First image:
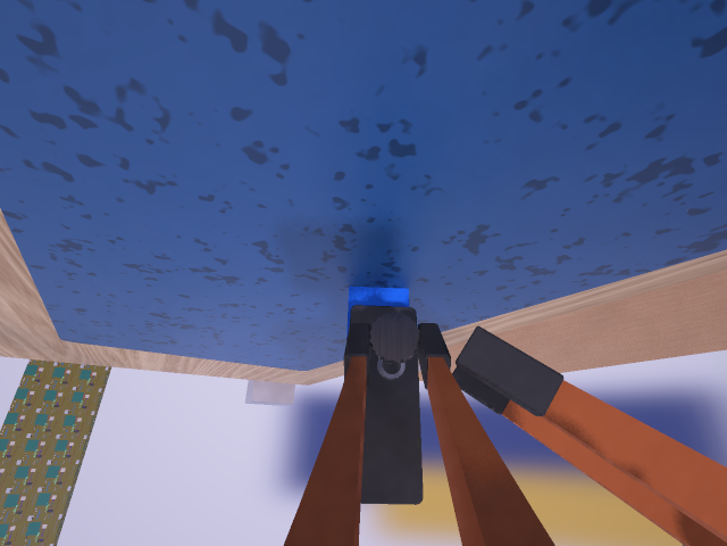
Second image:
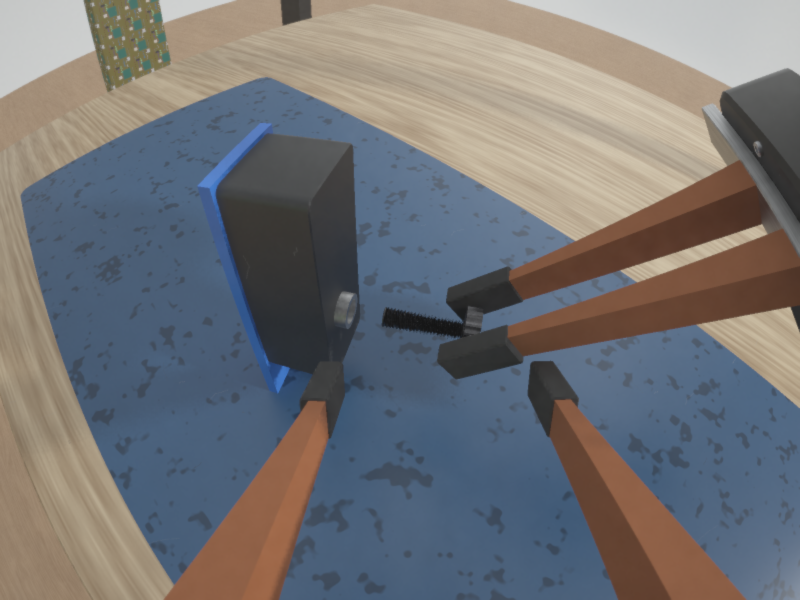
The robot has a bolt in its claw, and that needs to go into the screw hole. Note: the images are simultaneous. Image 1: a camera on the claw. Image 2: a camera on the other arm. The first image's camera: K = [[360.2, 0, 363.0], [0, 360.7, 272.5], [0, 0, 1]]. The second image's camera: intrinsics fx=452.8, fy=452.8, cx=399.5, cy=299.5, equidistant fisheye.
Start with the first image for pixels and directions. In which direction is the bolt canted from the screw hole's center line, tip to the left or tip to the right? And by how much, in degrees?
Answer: 4° right
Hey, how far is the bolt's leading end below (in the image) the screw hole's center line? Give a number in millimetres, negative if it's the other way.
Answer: -2
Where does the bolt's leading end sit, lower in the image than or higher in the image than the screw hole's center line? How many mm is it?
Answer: 2 mm higher
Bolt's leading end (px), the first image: (389, 355)
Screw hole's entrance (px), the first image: (391, 364)
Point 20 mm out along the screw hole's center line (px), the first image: (397, 356)
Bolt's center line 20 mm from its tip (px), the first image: (392, 345)
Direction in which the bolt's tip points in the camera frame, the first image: [0.01, 0.42, 0.91]
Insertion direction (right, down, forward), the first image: [-0.05, 0.41, 0.91]
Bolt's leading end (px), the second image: (383, 316)
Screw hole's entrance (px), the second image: (351, 311)
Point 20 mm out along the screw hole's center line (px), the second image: (403, 323)
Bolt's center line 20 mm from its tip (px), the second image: (436, 326)
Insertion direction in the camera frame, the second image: [-0.97, -0.22, 0.14]
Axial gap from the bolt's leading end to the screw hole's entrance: 12 mm
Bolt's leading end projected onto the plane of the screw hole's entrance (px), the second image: (353, 309)
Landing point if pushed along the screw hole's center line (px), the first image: (386, 360)
